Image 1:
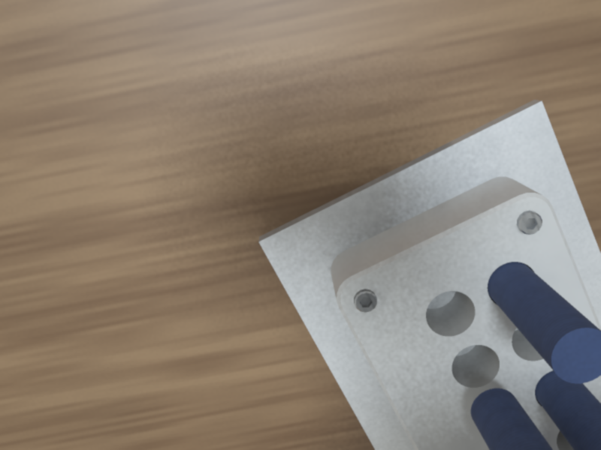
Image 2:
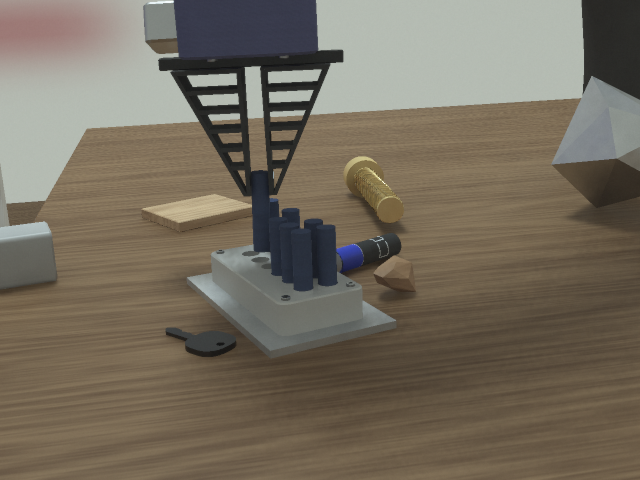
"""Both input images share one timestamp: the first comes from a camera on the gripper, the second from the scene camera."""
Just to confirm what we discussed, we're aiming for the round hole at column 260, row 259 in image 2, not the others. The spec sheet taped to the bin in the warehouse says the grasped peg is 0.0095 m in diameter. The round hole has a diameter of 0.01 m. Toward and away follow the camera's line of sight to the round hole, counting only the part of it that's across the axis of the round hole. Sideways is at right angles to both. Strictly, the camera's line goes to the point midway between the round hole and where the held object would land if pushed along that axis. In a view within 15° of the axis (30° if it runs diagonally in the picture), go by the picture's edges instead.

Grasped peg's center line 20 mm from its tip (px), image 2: [261, 213]
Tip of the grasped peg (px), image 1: [494, 409]
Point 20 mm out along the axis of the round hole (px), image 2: [258, 224]
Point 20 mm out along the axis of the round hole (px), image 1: [511, 424]
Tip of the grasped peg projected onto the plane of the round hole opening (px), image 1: [482, 389]
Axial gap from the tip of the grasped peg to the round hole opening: 7.2 mm
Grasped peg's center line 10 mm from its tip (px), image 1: [514, 440]
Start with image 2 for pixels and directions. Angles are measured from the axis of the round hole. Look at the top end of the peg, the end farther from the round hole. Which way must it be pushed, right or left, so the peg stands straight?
Left
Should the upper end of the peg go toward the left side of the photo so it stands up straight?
Yes
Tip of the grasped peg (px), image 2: [262, 249]
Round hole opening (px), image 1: [475, 366]
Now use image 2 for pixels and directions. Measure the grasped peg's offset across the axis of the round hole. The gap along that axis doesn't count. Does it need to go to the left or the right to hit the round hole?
left
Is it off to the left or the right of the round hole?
right
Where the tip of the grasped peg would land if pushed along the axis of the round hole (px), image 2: [263, 262]
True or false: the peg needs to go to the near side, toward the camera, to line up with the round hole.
False
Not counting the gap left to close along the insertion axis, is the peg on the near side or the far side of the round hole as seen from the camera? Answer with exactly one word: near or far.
near
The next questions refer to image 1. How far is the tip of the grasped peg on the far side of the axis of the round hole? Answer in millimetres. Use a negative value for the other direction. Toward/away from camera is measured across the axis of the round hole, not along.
5.6
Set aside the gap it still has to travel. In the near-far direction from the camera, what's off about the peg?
It's too far from the camera.
